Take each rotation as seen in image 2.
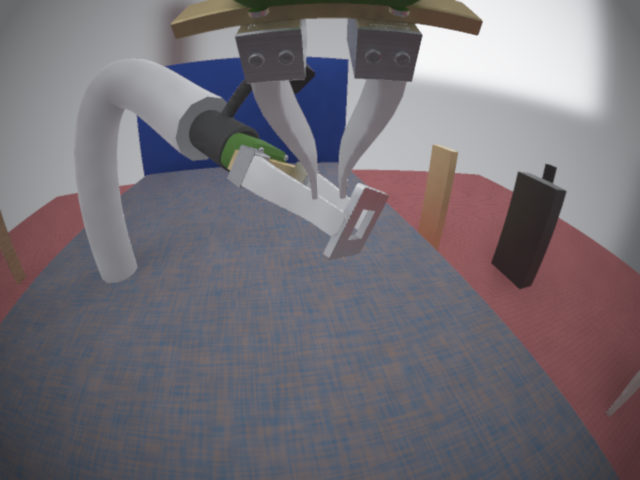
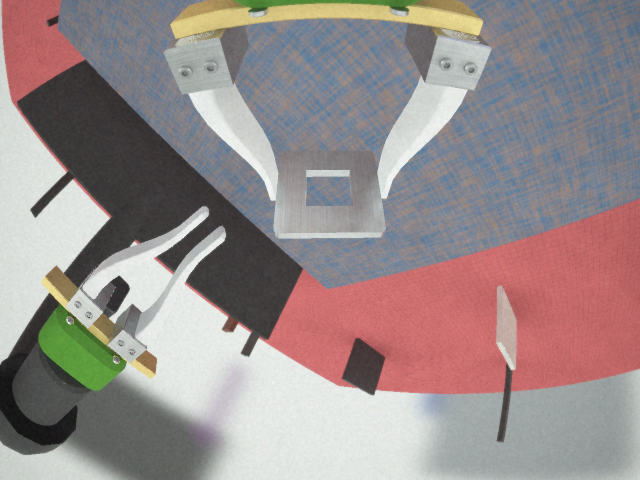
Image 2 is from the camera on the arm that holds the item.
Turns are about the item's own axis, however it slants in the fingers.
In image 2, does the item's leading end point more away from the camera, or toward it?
Away
